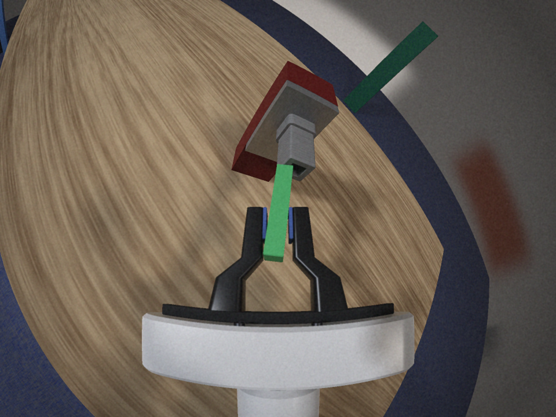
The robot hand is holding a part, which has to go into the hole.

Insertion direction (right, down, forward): [0.05, -0.89, 0.46]

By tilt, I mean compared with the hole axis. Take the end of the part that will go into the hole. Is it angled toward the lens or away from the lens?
Away from the lens

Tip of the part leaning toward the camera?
No

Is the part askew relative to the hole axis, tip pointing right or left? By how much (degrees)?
4 degrees right

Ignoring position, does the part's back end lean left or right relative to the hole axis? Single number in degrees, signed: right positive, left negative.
-4

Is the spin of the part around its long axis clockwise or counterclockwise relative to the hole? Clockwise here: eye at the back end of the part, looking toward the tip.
Counterclockwise

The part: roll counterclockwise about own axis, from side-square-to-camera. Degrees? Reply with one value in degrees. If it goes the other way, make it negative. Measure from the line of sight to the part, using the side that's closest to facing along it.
3
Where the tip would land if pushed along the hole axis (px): (285, 168)

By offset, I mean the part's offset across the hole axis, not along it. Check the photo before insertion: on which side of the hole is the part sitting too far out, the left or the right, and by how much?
The left, 6.9 mm
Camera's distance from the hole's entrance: 14.4 cm

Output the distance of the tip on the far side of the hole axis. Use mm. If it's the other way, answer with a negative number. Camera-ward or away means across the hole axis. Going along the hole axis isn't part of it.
-1.7

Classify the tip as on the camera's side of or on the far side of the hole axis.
Camera's side
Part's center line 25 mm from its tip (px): (280, 201)
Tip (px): (285, 169)
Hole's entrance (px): (295, 170)
